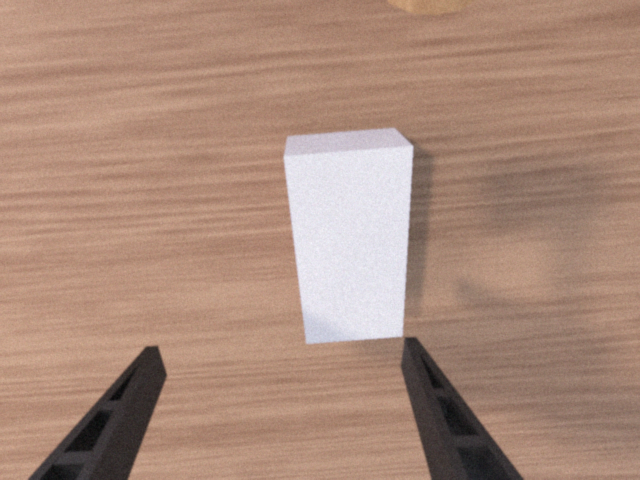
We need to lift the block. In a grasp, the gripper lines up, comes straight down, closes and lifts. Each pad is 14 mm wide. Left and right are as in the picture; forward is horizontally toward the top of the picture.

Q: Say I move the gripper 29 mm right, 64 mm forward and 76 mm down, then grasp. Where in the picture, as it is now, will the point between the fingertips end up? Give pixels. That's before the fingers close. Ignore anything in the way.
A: (353, 109)

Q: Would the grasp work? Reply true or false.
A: false
